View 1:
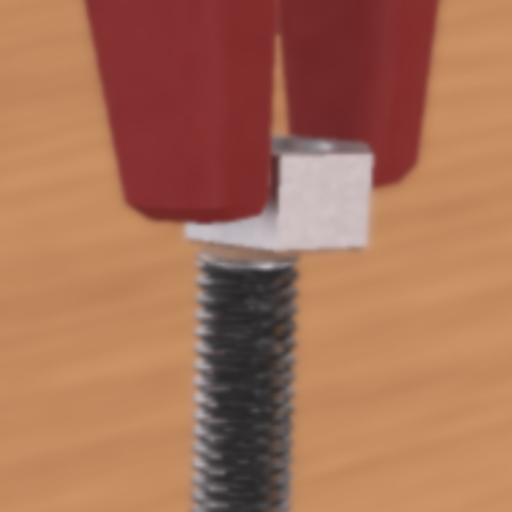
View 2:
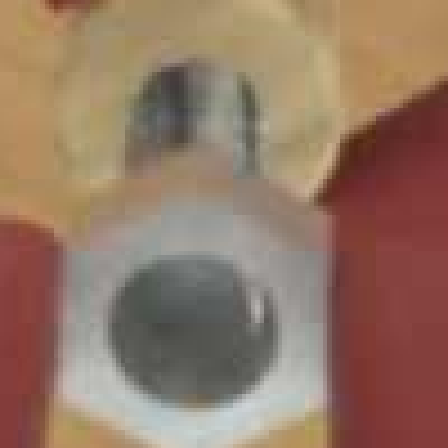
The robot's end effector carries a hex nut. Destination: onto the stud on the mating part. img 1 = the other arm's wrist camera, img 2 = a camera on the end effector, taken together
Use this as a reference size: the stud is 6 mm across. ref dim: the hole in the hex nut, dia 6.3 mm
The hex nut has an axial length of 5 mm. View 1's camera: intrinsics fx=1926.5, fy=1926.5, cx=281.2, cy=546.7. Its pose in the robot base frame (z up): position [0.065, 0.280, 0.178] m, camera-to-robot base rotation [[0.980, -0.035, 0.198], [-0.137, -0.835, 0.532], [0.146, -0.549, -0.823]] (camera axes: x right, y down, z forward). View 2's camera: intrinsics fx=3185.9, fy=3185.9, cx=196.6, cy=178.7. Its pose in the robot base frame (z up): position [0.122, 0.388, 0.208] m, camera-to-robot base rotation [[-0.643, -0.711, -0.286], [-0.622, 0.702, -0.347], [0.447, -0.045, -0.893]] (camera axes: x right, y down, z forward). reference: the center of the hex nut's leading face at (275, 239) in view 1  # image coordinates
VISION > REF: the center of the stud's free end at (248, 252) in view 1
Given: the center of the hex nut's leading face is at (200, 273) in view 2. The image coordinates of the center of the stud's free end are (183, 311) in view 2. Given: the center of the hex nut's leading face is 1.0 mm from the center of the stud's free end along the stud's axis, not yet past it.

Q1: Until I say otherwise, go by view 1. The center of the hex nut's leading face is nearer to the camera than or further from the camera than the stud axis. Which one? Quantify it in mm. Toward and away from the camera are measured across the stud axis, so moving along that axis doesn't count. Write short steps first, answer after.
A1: View 1: leading end at (275, 239), stud at (248, 252)
View 2: leading end at (200, 273), stud at (183, 311)
Let g be the gap along the axis, d the offset away from view 1's camera, and s the offset to the right in view 1
s ≈ 1.5 mm
In view 1 it looks 0.7 mm out along the axis: 0.98 g + 0.18 d = 0.7
In view 2 it looks 0.5 mm across the axis (right is positive): -0.84 d - 0.54 s = 0.5
Solving: g = 1.0 mm, d = -1.6 mm
So: 1.6 mm nearer

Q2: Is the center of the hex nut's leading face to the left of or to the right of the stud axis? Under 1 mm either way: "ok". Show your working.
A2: Leading end at (275, 239), stud at (248, 252)
Gap along the axis ≈ 1.0 mm
Pushed straight on, it lands at (274, 258)
Its miss has a component of 26.9 px to the right
Scale that way ≈ 18.25 px/mm
Offset = 26.9 / 18.25 = 1.5 mm
So: Right

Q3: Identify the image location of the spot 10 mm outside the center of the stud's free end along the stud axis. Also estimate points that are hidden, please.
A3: (252, 66)

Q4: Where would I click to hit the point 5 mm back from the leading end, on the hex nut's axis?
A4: (279, 146)

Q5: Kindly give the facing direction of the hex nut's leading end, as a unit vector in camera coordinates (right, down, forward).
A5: [-0.05, 0.95, 0.30]

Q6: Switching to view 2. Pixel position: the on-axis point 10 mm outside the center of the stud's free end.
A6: (175, 433)

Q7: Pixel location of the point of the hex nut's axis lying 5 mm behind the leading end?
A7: (193, 331)

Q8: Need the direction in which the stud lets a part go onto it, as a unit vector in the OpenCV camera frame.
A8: [0.03, -0.39, 0.92]

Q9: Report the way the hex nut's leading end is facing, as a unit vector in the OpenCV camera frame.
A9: [0.06, -0.39, 0.92]

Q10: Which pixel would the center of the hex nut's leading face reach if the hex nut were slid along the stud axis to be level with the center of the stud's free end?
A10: (201, 262)
